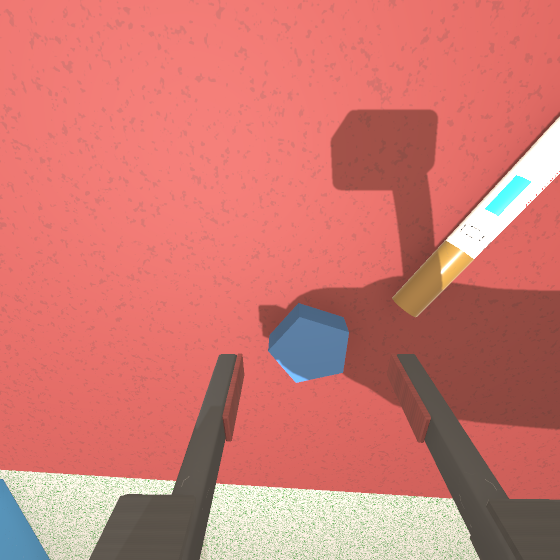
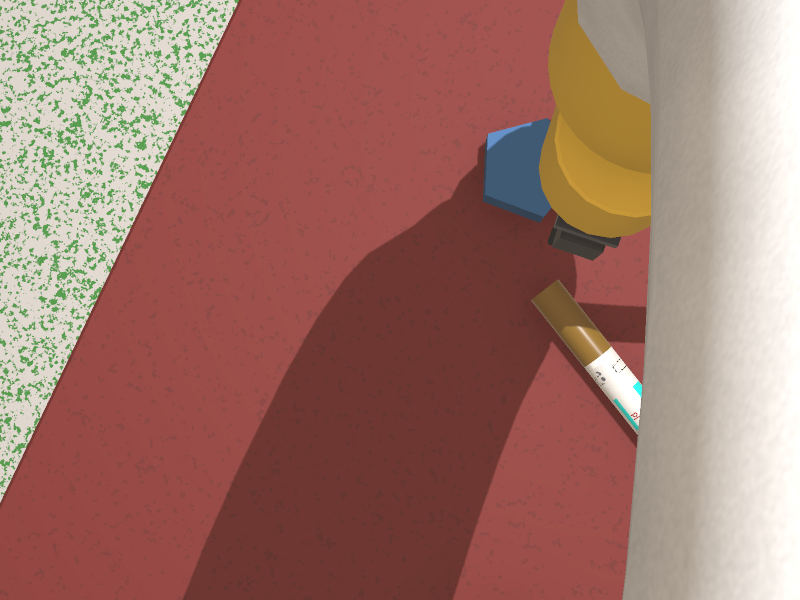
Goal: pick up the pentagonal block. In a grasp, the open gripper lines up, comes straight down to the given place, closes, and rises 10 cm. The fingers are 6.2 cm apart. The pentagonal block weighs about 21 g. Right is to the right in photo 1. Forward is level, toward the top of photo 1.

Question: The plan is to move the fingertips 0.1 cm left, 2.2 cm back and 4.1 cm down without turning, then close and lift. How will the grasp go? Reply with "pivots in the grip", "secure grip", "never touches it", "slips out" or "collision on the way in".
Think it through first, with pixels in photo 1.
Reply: Open fingertips: (254, 345) and (357, 345)
Their height above the table: 1.0 cm
Way in: clear.
The fingers overlap it by 0.6 cm from their tips.
Width at the pads: 4.4 cm
Once gripped, the pads press on it head-on.
Weight: about 21 g
Center of mass: (309, 343), 0.2 cm horizontally from the middle of where it's gripped
The pads can hold that.
Answer: secure grip

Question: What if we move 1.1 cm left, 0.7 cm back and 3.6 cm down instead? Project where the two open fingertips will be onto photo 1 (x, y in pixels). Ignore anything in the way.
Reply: (234, 328) and (344, 327)

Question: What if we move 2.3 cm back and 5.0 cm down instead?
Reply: (256, 337) and (355, 336)

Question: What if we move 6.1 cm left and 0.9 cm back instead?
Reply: (110, 377) and (247, 378)

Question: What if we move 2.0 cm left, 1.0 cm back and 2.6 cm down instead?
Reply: (214, 344) and (330, 344)
